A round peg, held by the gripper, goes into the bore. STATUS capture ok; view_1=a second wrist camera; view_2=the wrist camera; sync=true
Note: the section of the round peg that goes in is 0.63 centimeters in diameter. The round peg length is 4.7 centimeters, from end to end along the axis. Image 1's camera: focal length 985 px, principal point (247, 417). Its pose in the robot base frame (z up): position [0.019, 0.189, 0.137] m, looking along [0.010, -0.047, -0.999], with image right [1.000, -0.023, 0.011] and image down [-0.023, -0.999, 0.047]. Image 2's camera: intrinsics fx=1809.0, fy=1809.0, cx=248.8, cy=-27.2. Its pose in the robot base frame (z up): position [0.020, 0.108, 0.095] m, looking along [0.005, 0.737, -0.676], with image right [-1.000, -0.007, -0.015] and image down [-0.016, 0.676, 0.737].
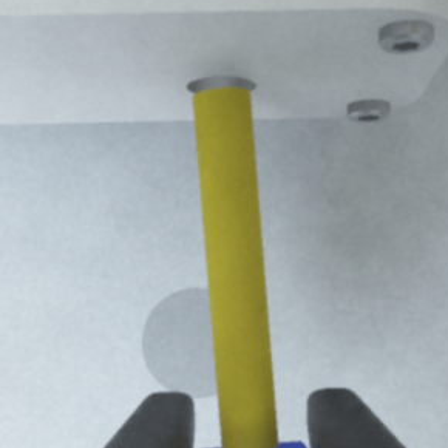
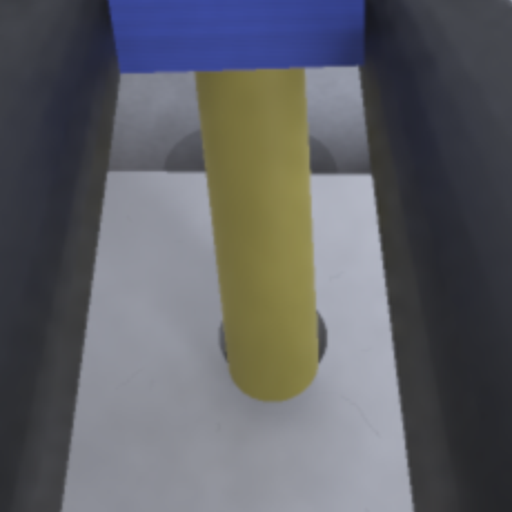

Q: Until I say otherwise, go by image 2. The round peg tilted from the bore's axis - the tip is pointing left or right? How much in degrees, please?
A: 3° right

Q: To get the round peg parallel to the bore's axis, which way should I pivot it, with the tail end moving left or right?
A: Right

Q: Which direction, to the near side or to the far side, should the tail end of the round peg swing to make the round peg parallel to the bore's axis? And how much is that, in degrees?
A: 1° to the near side

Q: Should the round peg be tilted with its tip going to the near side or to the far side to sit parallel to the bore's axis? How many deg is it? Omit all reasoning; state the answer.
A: 1° to the far side

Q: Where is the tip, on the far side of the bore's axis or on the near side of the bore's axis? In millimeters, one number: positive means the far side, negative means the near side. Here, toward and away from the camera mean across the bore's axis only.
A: -3.1

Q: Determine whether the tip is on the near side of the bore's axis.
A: Yes
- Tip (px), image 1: (221, 95)
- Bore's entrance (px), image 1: (221, 86)
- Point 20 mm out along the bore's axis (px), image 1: (225, 270)
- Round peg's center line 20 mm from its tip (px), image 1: (236, 284)
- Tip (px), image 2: (273, 361)
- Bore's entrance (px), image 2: (273, 336)
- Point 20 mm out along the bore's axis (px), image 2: (278, 168)
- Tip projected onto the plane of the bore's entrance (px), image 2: (272, 375)
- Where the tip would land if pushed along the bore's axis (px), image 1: (220, 78)
